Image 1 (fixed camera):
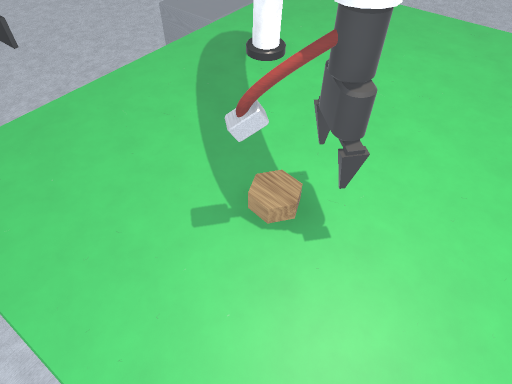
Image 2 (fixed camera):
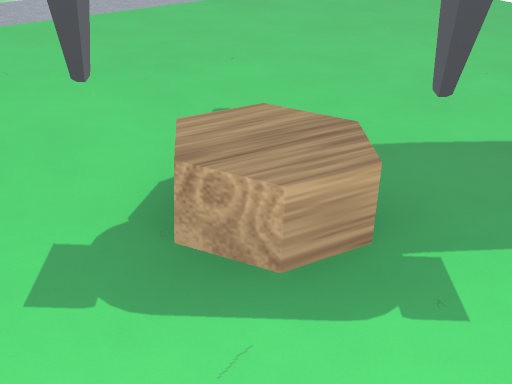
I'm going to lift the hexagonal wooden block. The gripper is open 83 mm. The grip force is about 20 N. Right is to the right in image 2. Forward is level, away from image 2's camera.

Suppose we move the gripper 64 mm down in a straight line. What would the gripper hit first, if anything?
Nothing
